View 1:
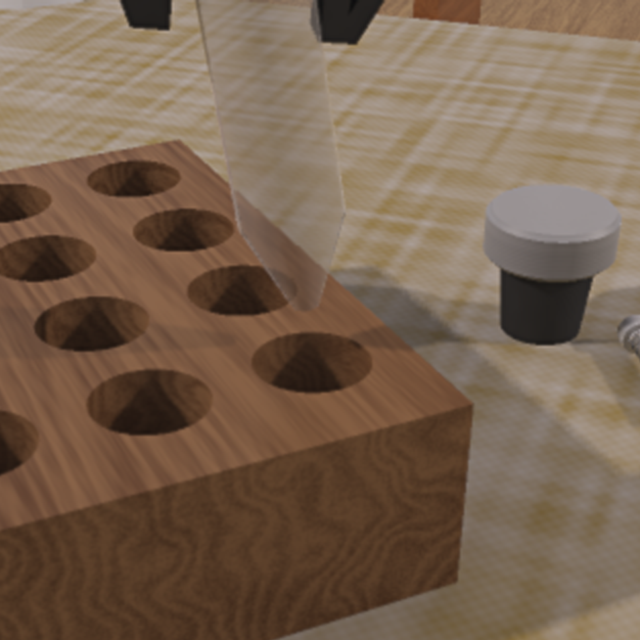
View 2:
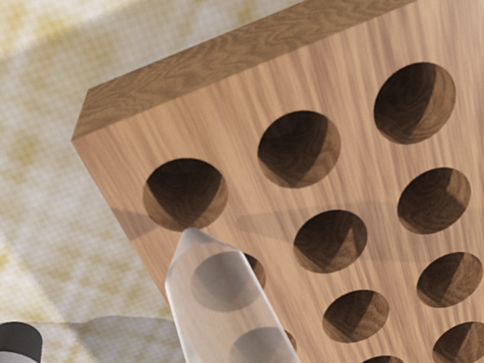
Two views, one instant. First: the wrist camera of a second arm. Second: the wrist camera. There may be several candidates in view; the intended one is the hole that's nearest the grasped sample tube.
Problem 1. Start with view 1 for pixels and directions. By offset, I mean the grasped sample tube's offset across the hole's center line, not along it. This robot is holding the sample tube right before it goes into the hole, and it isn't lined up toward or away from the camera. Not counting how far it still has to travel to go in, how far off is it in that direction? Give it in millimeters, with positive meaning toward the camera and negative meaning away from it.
-5.2 mm
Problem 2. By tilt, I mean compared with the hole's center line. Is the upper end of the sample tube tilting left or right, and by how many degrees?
Left, 9 degrees
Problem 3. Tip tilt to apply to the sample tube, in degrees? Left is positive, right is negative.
+9°
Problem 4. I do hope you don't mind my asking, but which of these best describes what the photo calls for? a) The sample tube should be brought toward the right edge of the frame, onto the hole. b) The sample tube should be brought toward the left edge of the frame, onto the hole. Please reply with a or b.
a
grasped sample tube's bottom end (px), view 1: (306, 305)
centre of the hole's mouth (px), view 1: (311, 361)
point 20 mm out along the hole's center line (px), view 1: (313, 227)
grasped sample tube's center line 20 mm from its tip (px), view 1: (283, 169)
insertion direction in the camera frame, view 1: [0.02, 0.81, 0.58]
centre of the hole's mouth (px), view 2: (185, 196)
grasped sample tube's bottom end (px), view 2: (190, 235)
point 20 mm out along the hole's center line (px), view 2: (193, 256)
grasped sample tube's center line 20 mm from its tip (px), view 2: (218, 304)
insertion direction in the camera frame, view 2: [-0.16, -0.46, 0.87]
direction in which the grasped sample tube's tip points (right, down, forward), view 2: [-0.30, -0.46, 0.83]
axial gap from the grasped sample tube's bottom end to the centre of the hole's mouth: 0.60 cm
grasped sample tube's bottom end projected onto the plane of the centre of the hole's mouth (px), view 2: (188, 218)
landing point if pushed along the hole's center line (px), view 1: (305, 343)
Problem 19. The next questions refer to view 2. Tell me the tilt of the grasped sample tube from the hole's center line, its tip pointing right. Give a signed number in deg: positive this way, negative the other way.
-9
